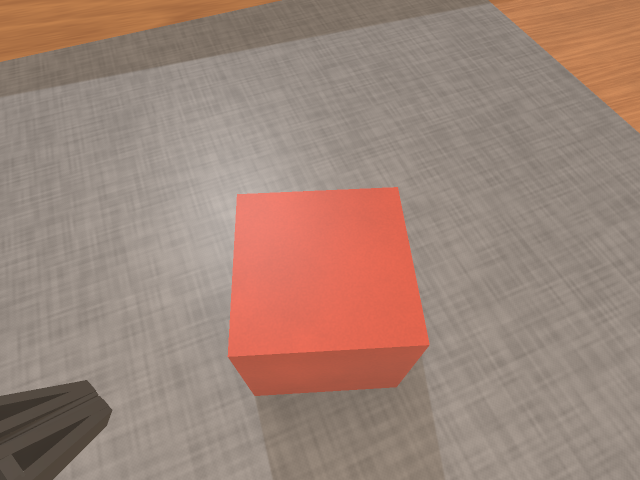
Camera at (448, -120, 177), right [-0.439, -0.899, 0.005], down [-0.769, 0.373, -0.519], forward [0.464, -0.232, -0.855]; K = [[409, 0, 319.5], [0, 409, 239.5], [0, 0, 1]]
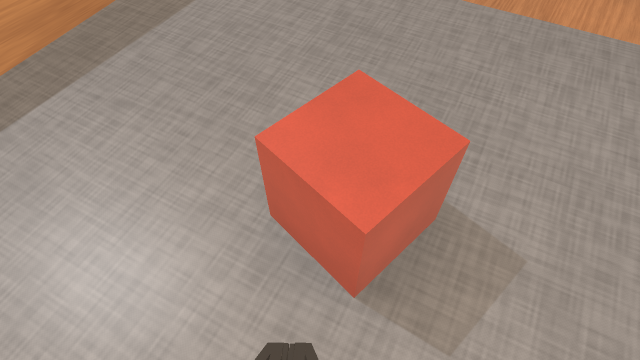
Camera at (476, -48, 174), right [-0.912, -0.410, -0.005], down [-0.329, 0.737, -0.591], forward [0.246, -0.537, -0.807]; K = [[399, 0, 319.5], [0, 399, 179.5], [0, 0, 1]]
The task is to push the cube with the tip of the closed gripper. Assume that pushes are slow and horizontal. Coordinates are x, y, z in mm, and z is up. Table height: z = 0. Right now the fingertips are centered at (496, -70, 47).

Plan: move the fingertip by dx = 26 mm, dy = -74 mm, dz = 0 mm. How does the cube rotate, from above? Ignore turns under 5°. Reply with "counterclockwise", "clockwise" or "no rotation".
clockwise
